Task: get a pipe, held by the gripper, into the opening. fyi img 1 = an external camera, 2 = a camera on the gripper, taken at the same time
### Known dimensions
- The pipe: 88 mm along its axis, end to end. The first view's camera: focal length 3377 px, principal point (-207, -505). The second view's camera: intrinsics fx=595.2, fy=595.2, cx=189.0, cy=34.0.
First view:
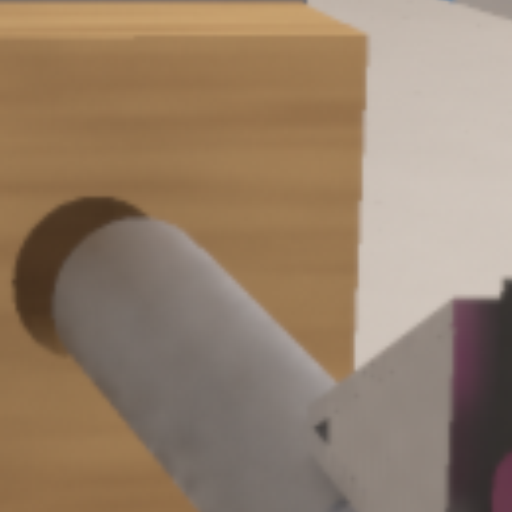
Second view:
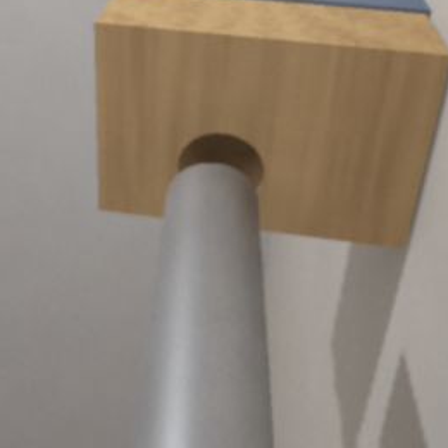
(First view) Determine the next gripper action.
Tilt the pipe's rear end 4 degrees toward the top of the picture, pivoting on its leading end. Shift the pipe 1 mm left and 1 mm toward the bottom of the picture. Then push it straight in.
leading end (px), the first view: (133, 299)
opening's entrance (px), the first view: (92, 279)
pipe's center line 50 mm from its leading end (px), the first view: (265, 444)
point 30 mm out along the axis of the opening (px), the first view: (168, 341)
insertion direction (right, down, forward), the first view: [-0.23, -0.04, 0.97]
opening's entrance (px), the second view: (220, 170)
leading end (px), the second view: (211, 200)
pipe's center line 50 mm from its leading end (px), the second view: (203, 404)
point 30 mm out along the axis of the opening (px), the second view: (208, 253)
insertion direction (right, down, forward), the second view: [0.13, -0.40, 0.91]
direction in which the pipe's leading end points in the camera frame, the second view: [0.06, -0.42, 0.91]
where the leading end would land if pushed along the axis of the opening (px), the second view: (217, 166)
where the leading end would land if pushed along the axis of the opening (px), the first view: (99, 272)
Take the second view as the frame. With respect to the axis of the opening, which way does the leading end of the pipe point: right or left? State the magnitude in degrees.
left, 4 degrees
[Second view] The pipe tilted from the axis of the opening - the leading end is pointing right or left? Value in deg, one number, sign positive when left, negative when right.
4
